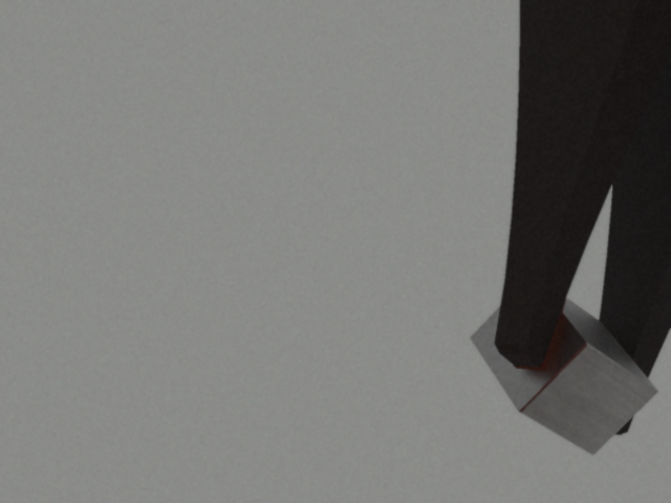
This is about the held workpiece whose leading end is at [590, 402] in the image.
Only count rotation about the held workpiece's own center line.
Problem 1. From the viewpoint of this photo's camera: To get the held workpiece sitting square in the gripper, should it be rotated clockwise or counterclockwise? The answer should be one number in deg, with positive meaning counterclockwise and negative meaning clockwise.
-7

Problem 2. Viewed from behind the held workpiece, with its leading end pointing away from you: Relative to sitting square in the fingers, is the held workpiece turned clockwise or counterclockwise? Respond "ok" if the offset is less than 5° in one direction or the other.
clockwise

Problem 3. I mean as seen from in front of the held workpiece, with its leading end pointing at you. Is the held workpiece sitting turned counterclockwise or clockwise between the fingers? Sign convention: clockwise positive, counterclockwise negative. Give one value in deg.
-7
